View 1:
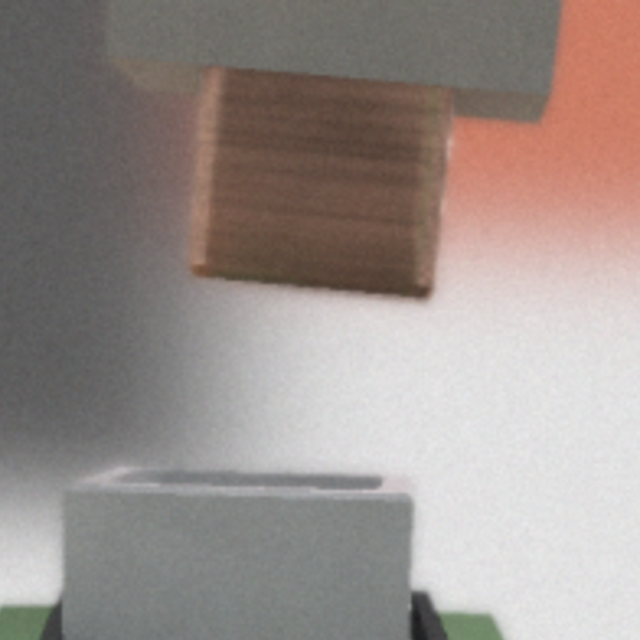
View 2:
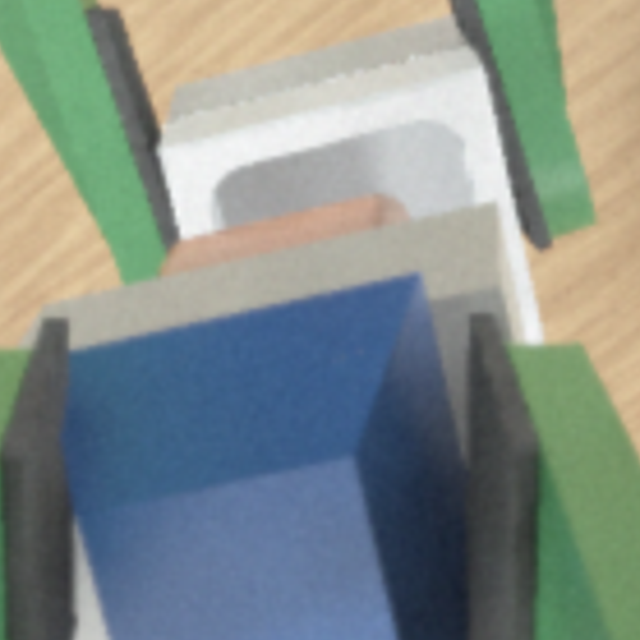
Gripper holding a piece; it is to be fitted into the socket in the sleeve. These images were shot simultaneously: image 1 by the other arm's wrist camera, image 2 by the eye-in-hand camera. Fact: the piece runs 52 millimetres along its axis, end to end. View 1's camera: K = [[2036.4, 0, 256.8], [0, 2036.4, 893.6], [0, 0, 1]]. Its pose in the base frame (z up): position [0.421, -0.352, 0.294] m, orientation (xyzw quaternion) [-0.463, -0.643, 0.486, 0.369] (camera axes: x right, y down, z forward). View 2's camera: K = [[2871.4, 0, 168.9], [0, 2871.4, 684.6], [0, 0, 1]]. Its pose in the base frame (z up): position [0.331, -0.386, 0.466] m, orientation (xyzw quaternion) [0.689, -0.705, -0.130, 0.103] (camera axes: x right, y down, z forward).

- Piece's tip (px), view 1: (314, 291)
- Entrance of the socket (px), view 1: (251, 478)
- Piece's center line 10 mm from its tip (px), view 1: (330, 120)
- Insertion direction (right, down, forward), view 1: [-0.03, 0.97, 0.26]
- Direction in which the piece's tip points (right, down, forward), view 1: [-0.09, 0.96, 0.26]
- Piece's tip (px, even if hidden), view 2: (309, 334)
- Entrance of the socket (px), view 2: (358, 270)
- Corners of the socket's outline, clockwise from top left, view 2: (199, 175), (457, 109), (514, 362), (263, 424)
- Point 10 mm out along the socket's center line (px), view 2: (363, 301)
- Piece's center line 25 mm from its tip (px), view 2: (283, 445)
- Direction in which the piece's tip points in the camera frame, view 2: [0.10, -0.34, 0.93]
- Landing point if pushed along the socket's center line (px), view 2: (307, 296)
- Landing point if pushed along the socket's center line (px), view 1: (308, 479)
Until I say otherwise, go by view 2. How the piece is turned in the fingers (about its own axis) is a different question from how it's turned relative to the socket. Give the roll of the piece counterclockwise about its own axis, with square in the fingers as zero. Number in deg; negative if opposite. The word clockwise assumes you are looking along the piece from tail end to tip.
+13
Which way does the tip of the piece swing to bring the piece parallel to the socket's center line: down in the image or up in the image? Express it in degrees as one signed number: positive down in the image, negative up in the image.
+1
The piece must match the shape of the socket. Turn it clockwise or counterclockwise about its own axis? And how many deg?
1° counterclockwise
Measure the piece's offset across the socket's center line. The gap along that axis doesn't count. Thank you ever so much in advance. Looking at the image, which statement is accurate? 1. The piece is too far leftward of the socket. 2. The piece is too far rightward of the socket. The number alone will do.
1
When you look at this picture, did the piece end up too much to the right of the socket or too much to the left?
left
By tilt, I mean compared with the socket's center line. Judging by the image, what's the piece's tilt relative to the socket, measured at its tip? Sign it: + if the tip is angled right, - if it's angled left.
4°
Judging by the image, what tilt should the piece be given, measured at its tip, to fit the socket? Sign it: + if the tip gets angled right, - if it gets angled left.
-4°
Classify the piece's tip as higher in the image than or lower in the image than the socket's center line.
Lower
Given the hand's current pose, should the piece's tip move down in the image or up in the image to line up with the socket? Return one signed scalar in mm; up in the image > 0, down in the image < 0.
+1.7
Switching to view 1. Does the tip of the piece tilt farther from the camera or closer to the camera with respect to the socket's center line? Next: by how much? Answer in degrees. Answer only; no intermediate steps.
0°
